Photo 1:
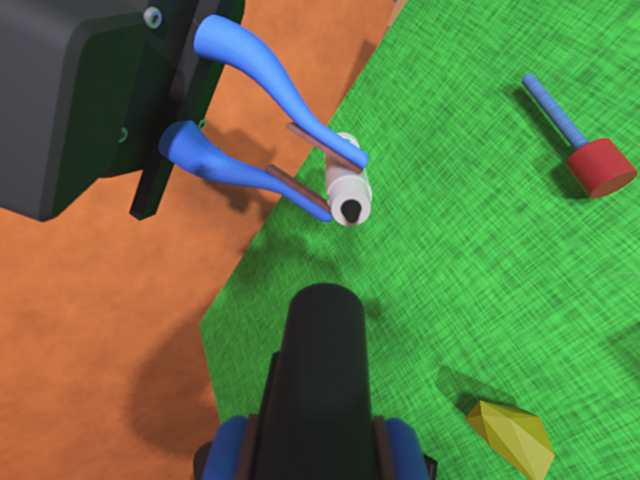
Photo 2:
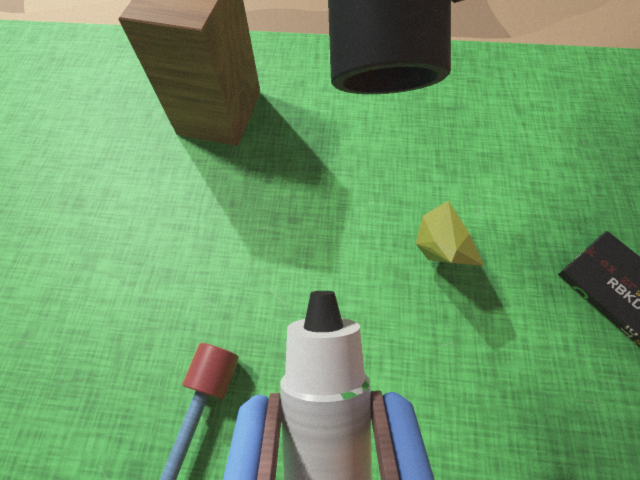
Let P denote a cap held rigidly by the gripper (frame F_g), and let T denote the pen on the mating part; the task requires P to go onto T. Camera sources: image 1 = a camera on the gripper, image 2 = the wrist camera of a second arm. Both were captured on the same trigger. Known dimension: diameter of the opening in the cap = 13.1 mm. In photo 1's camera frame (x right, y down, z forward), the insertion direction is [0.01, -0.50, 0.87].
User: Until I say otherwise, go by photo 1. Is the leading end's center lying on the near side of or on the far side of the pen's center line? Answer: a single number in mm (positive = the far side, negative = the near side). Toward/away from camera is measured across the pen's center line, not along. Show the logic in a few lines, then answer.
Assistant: Photo 1: leading end at (326, 313), pen at (352, 217)
Photo 2: leading end at (389, 81), pen at (322, 292)
Let g be the gap along the axis, d the offset away from photo 1's camera, and s the offset to the right in photo 1
s ≈ -8.1 mm
In photo 1 it looks 19.4 mm out along the axis: 0.46 g + 0.88 d + 0.07 s = 19.4
In photo 2 it looks 29.1 mm out along the axis: 0.98 g + 0.11 d + 0.16 s = 29.1
Solving: g = 30.2 mm, d = 6.9 mm
Final answer: +6.9

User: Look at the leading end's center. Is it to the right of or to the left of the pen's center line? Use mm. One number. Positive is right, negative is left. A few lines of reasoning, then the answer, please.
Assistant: Leading end at (326, 313), pen at (352, 217)
Gap along the axis ≈ 30.3 mm
Pushed straight on, it lands at (324, 241)
Its miss has a component of 29.3 px left
Scale that way ≈ 3.63 px/mm
Offset = 29.3 / 3.63 = 8.1 mm
Final answer: -8.1

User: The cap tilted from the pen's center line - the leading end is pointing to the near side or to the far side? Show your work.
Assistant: Leading end at (326, 313)
30 mm back along its center line: (317, 444)
If it were straight, that would be at (328, 450)
The difference has a component of 6.0 px to the near side
At about 4.12 px/mm, that's 6.0 / 4.12 = 1.5 mm
Its rear end leans asin(1.5 / 30) = 3° that way, so its leading end points to the far side
Final answer: Far side
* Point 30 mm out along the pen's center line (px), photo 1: (362, 284)
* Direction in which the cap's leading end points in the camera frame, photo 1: [0.07, -0.46, 0.89]
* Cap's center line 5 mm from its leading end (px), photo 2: (388, 43)
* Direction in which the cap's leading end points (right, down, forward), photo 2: [0.04, 0.99, 0.12]
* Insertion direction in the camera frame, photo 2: [0.03, 1.00, 0.05]
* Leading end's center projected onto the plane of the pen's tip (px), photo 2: (393, 294)

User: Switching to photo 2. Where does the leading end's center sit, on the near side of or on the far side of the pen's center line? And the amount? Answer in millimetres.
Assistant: Near side, 2.0 mm

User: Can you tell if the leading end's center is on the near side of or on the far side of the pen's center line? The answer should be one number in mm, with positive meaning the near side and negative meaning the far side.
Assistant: +2.0
